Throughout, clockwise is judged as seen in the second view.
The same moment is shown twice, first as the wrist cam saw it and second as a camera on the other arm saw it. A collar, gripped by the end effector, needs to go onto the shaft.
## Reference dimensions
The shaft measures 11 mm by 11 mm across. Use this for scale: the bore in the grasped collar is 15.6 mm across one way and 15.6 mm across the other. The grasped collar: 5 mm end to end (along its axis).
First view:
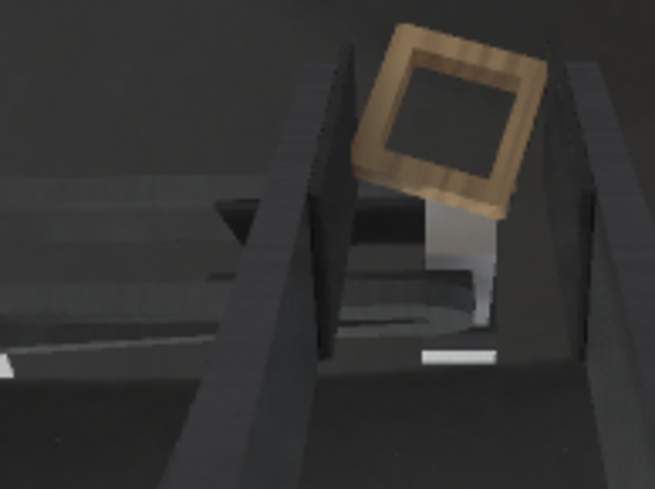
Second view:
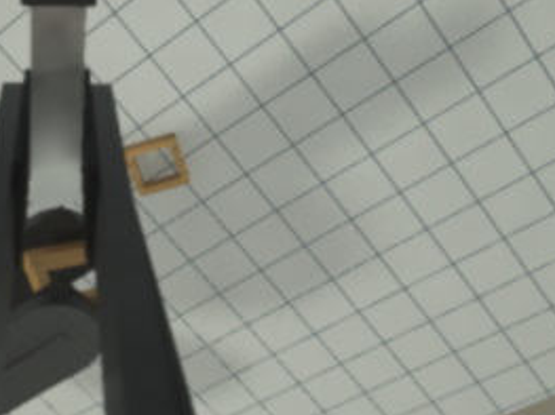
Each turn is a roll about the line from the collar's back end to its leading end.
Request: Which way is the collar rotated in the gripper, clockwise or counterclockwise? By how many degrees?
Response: 18° counterclockwise
